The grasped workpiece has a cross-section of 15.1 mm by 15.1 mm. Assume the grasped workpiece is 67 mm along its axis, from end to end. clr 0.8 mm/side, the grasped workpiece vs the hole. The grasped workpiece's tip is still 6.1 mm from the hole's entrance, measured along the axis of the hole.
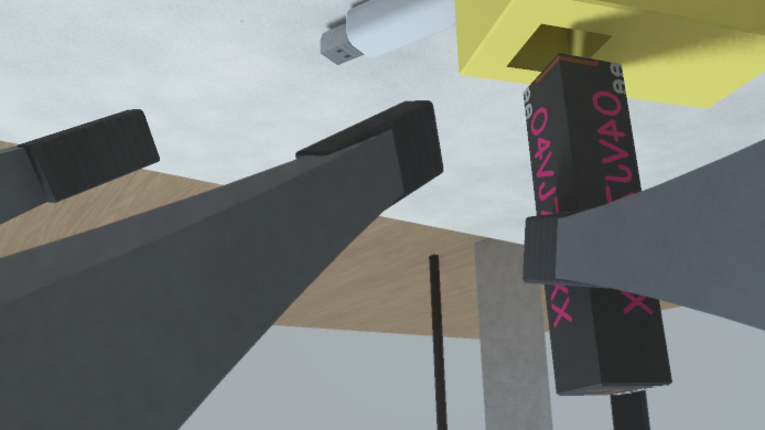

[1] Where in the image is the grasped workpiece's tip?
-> (570, 76)

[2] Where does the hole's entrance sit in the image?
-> (557, 51)

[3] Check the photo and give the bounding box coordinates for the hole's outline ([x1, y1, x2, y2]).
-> [505, 23, 612, 76]

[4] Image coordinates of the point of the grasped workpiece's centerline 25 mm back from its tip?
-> (585, 184)

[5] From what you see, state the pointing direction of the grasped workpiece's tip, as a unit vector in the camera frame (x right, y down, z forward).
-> [-0.06, -0.96, 0.28]

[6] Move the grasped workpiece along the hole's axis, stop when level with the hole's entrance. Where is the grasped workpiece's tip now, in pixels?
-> (567, 51)

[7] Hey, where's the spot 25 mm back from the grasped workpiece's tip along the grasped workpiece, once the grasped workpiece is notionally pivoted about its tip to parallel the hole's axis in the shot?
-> (582, 186)

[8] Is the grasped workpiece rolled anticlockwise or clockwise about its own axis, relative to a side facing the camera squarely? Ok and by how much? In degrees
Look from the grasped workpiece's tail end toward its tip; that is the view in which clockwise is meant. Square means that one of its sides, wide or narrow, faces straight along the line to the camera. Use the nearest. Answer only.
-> Clockwise, 36°

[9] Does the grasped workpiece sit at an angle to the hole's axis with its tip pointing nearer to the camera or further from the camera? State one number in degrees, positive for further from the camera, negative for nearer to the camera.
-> 2

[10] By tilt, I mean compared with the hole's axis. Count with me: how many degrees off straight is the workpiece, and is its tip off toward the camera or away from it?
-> 2 degrees, away from the camera.

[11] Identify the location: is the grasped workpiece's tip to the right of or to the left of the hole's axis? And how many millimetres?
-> Right, 2.2 mm

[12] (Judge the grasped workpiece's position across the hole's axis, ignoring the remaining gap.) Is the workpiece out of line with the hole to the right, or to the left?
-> right

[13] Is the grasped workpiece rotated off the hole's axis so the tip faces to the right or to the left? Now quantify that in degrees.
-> Left, 1°
